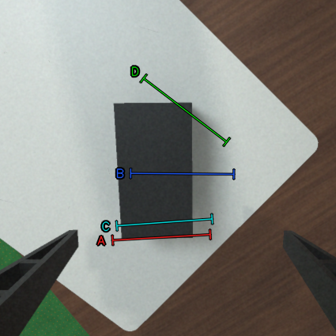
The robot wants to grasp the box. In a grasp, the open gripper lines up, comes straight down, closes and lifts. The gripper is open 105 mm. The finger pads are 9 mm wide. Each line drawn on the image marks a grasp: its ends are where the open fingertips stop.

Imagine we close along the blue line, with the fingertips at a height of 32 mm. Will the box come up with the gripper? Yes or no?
No
